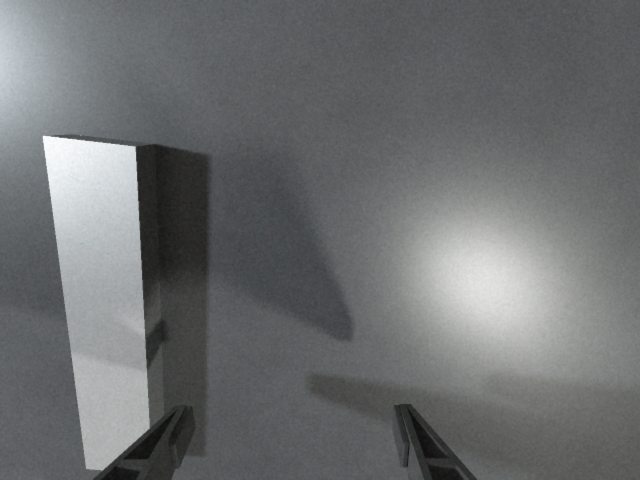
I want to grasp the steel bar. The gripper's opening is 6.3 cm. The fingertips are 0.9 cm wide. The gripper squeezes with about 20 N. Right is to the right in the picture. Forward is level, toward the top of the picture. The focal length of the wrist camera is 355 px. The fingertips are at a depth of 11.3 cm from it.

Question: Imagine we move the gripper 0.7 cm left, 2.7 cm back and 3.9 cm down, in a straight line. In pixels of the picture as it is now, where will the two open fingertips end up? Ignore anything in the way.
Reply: (214, 395) and (355, 394)

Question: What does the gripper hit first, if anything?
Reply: The table
